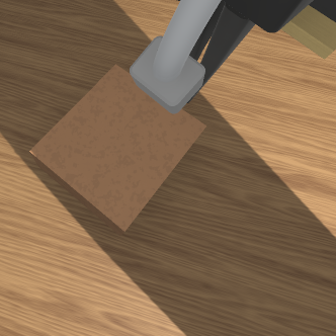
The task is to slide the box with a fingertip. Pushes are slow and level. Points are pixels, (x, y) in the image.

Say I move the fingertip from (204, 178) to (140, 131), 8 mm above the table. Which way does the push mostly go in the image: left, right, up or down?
left

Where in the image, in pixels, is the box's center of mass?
(117, 147)

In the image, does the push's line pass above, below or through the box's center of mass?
Above it

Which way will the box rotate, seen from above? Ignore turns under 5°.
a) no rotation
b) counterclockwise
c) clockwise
b
